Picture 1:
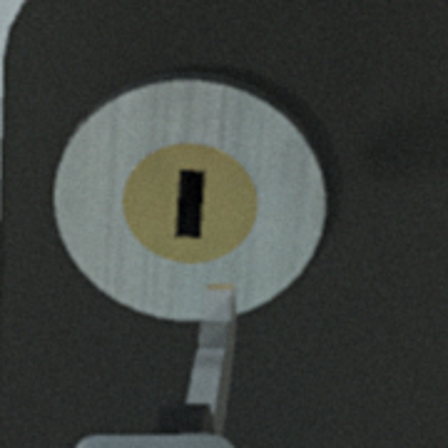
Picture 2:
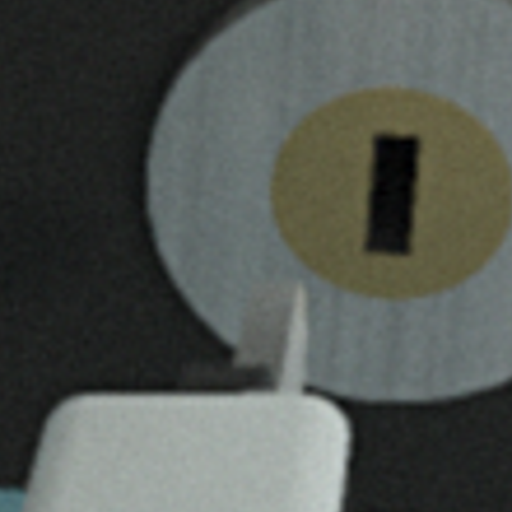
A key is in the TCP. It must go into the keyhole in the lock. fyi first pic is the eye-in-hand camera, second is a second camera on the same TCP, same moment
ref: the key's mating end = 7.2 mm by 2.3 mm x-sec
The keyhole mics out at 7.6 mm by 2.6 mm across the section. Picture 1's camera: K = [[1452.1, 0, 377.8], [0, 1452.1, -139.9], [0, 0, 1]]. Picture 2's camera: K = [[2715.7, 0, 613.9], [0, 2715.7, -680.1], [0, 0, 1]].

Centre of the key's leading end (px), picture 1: (223, 293)
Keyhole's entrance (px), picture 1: (190, 203)
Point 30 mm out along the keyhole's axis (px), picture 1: (151, 401)
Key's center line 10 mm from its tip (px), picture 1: (210, 377)
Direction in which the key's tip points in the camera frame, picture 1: [0.01, -0.44, 0.90]
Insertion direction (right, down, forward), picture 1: [-0.02, -0.29, 0.96]
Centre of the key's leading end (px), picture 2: (282, 321)
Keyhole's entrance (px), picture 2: (392, 194)
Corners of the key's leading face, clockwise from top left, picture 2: (259, 301), (305, 300), (306, 342), (260, 343)
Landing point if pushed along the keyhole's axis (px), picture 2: (313, 168)
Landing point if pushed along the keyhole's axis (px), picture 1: (233, 217)
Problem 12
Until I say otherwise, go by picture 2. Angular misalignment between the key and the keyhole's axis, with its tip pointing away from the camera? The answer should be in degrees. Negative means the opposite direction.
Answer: 10
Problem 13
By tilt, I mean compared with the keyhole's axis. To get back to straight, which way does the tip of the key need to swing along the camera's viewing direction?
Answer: Toward the camera
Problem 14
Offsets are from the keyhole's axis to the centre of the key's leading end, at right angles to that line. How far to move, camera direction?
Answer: 0.8 mm away from the camera.
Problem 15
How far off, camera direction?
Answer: 0.8 mm too close to the camera.
